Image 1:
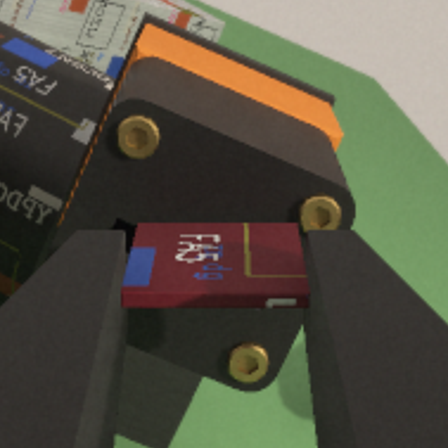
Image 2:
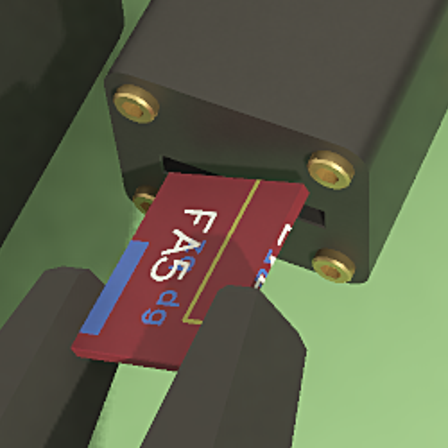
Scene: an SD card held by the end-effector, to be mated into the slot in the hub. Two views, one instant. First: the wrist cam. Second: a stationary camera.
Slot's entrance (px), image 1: [188, 264]
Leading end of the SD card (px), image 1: [217, 229]
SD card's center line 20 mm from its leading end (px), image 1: [216, 270]
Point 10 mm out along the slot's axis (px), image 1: [187, 286]
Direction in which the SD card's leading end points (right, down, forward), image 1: [0.01, -0.19, 0.98]
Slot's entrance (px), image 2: [241, 191]
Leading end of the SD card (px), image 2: [238, 181]
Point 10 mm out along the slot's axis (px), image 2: [213, 245]
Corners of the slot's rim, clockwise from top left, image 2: [160, 156], [322, 211], [323, 227], [163, 172]
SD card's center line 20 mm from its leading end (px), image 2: [178, 292]
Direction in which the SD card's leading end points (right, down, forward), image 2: [0.39, -0.77, 0.50]
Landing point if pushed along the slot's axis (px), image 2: [247, 165]
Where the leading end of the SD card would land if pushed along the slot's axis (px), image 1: [217, 223]
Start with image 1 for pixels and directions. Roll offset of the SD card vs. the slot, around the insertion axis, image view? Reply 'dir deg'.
ccw 24.0
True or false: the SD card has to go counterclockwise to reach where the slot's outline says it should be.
False.
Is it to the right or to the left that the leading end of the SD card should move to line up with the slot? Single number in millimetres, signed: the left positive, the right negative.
4.1
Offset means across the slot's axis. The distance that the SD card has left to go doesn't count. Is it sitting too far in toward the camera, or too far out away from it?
Too far in toward the camera
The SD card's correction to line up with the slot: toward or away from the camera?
Away
